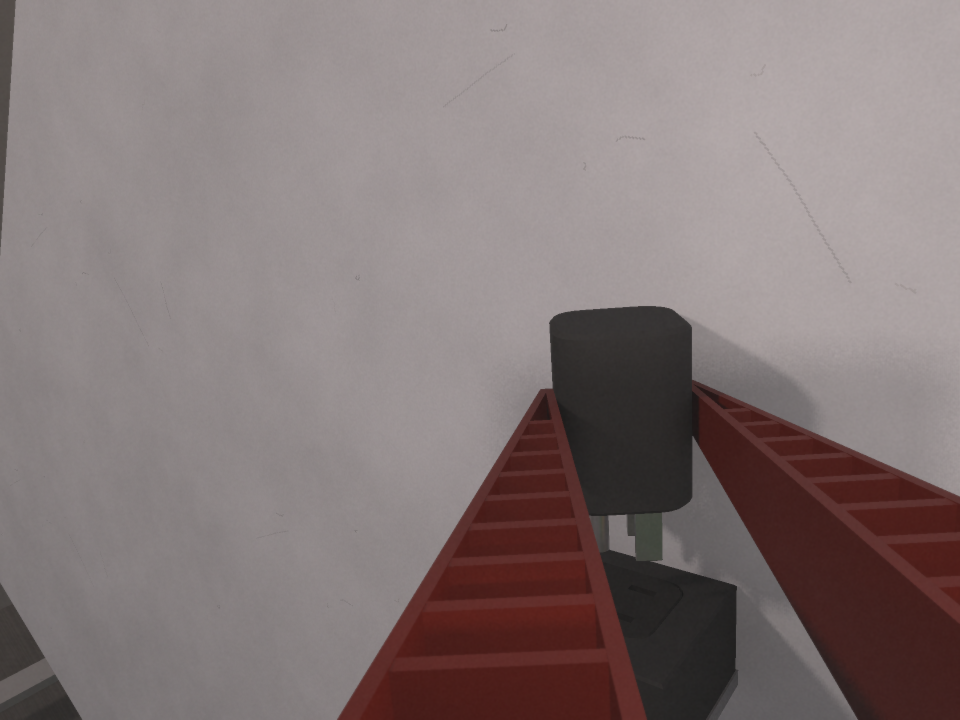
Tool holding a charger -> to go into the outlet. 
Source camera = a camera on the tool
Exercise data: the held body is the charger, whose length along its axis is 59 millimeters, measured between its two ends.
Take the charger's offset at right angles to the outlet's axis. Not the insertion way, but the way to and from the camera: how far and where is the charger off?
2.6 mm too far from the camera

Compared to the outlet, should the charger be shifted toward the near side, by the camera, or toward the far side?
Toward the near side, 2.6 mm.

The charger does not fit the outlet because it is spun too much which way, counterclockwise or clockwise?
counterclockwise

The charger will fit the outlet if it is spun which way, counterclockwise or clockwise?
clockwise

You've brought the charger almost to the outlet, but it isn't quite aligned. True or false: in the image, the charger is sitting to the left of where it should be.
False

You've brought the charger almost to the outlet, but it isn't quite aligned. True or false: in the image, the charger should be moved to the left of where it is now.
True

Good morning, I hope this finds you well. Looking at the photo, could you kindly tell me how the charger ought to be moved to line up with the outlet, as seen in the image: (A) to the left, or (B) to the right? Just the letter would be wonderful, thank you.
A
